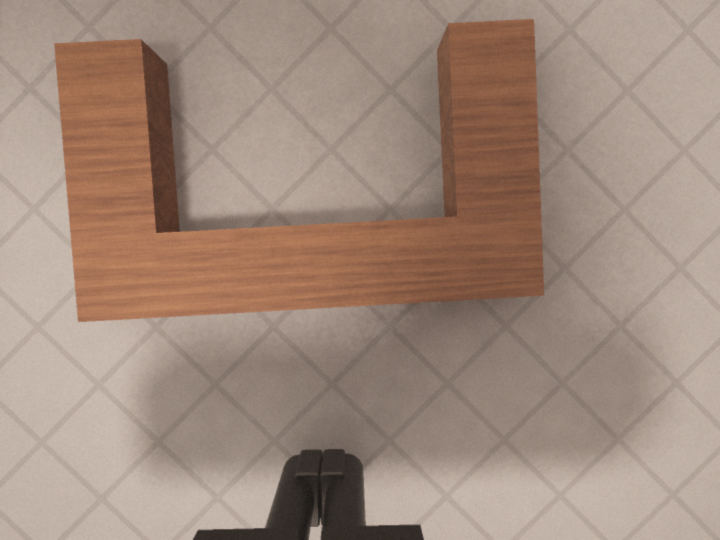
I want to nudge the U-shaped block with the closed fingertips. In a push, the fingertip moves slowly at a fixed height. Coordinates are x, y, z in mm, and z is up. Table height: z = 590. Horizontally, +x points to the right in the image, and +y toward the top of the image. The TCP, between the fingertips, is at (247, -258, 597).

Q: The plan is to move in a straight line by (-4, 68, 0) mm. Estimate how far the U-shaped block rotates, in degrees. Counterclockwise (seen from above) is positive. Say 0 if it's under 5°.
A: 0
